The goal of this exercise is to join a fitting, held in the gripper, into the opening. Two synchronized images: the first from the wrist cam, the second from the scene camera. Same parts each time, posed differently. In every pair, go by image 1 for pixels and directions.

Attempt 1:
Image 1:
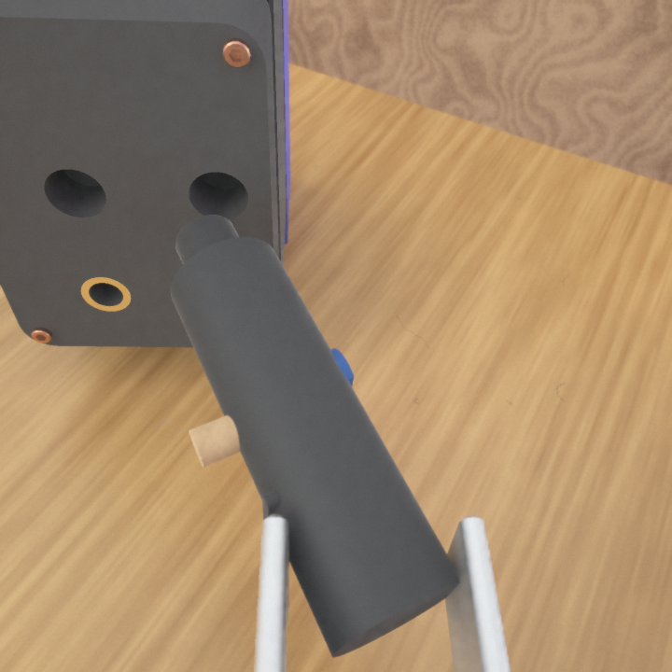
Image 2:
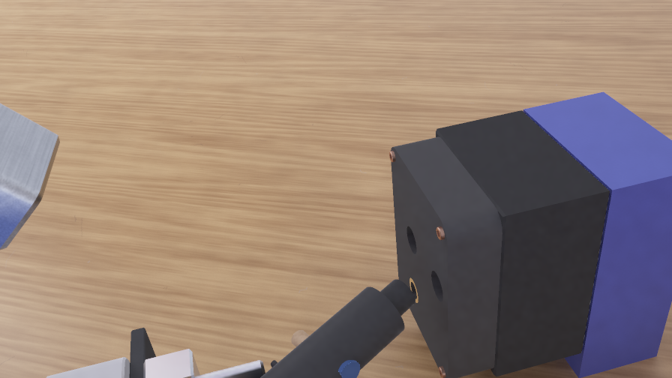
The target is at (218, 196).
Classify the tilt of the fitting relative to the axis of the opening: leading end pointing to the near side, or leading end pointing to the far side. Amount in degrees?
near side, 3°

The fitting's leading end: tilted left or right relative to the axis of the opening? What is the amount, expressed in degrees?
left, 27°
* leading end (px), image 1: (204, 236)
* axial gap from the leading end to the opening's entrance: 14.1 mm

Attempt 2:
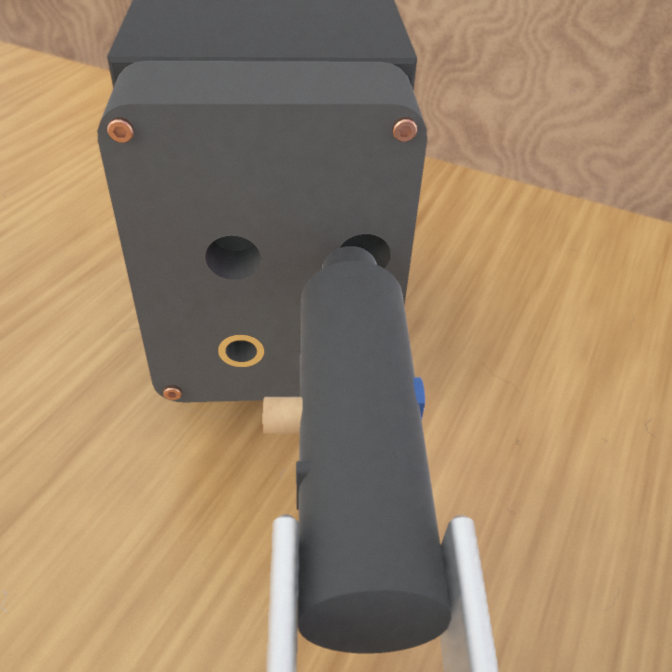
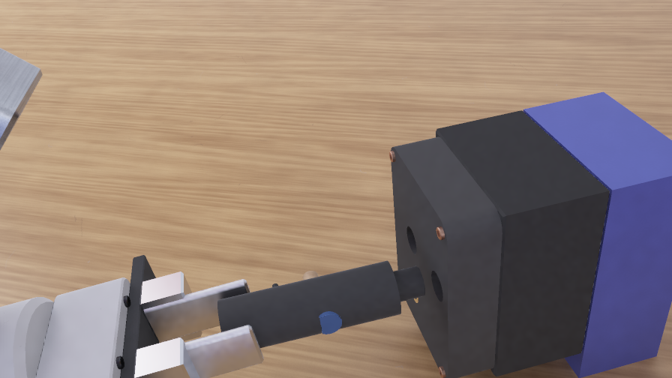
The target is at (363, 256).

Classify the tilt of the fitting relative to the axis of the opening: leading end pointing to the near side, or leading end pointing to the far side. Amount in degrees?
near side, 1°

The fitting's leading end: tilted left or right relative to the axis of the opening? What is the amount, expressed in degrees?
right, 2°

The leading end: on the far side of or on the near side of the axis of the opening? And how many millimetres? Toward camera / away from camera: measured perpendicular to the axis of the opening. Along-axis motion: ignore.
near side, 2.0 mm
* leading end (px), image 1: (349, 267)
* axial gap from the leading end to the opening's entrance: 5.9 mm

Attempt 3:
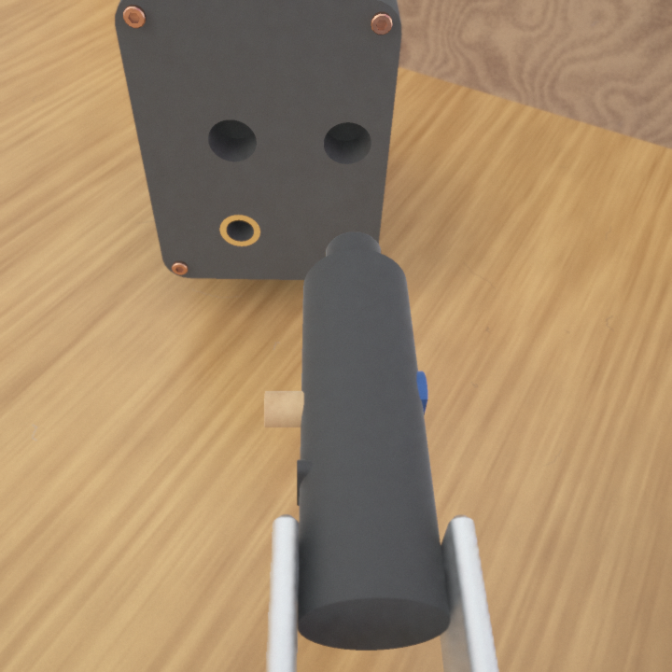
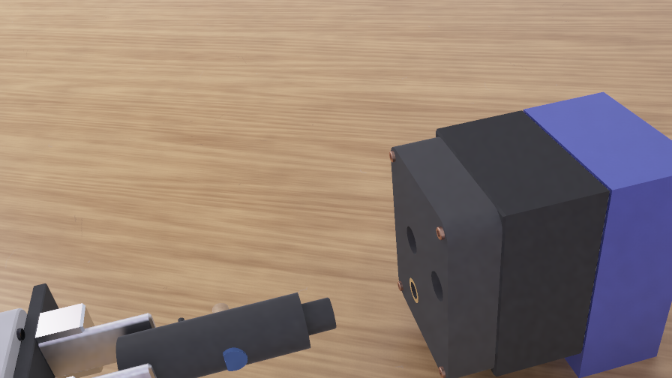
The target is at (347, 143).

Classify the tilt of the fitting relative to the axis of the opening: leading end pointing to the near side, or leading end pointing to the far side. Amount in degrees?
0°

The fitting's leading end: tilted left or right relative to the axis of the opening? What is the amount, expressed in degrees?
0°

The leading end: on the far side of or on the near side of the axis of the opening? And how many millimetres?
near side, 0.1 mm
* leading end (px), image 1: (353, 252)
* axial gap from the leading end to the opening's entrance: 46.8 mm

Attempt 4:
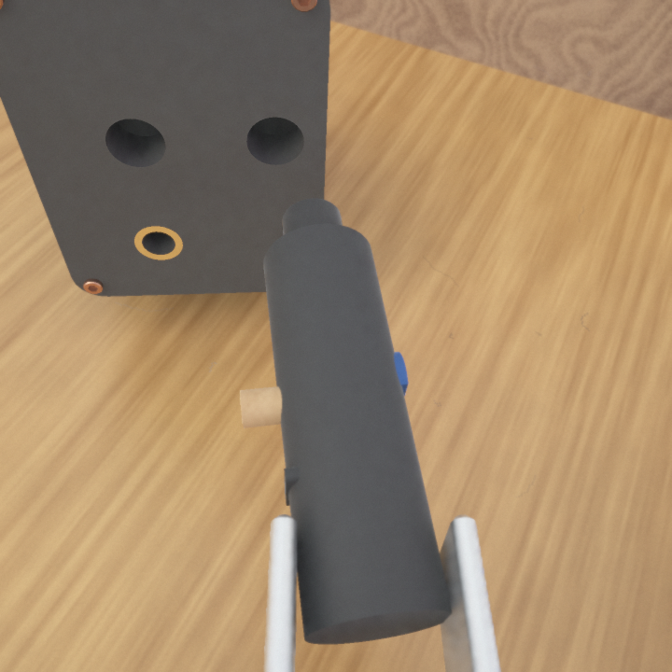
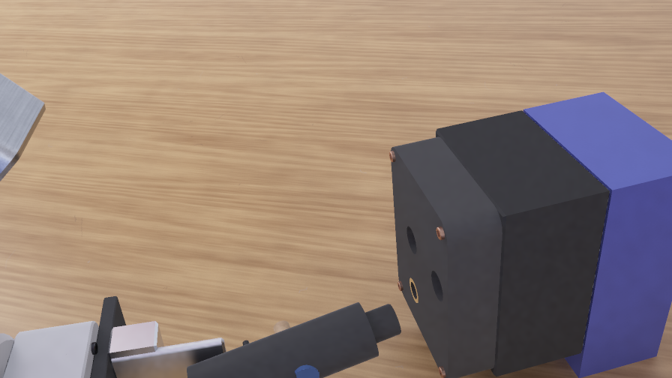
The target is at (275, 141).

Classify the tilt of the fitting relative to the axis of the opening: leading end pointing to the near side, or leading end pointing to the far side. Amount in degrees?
near side, 5°

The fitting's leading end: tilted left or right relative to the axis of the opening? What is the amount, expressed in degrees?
left, 4°

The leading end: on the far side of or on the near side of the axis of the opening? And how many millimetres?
far side, 5.0 mm
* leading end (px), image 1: (311, 218)
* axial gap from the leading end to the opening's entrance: 21.8 mm

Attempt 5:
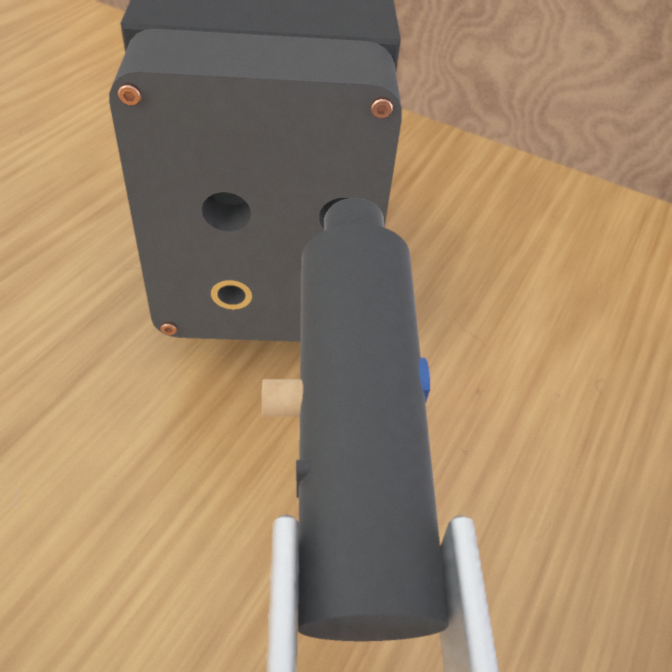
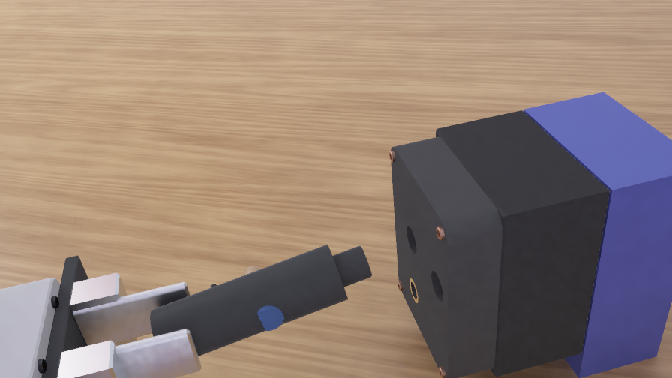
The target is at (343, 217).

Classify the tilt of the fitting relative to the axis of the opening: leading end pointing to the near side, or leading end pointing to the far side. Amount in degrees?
near side, 9°

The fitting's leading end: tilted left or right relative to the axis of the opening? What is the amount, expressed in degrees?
0°

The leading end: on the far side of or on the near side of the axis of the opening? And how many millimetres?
near side, 23.6 mm
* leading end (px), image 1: (353, 217)
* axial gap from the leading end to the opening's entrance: 29.9 mm
